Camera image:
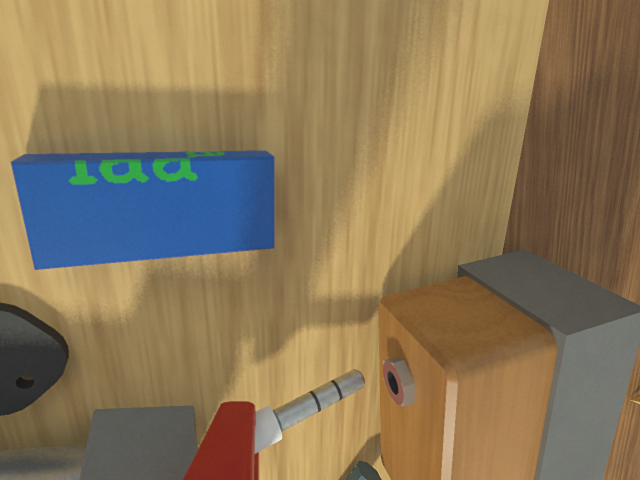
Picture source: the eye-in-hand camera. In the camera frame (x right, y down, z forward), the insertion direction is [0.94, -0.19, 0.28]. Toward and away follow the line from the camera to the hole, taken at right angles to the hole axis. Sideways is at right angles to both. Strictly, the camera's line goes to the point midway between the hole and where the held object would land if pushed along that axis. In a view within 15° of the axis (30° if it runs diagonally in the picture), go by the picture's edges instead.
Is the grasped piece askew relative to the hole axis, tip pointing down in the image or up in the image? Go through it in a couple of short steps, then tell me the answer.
Tip at [360, 377]
30 mm back along its center line: [274, 422]
If it were straight, that would be at [267, 405]
The difference has a component of 18.4 px down in the image
At about 3.67 px/mm, that's 18.4 / 3.67 = 5.0 mm
Its rear end leans asin(5.0 / 30) = 10° that way, so its tip points up in the image
=> up

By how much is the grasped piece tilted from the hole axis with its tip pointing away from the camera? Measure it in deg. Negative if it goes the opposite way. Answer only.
6

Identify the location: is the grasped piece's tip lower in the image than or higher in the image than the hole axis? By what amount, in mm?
4.3 mm higher

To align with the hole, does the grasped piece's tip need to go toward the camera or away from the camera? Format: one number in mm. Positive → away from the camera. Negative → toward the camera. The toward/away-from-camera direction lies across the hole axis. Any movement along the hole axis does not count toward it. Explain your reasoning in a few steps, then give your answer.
Tip at [360, 377], hole at [392, 382]
Gap along the axis ≈ 7.1 mm
Pushed straight in, it lands at [381, 371]
Its miss has a component of 7.3 px away from the camera
Scale that way ≈ 1.11 px/mm
Offset = 7.3 / 1.11 = 6.6 mm
=> -6.6
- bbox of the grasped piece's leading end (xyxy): [356, 370, 365, 383]
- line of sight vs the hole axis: 69°
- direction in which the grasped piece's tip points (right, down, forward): [0.86, -0.30, 0.41]
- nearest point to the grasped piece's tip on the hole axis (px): [371, 389]
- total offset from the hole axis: 7.9 mm
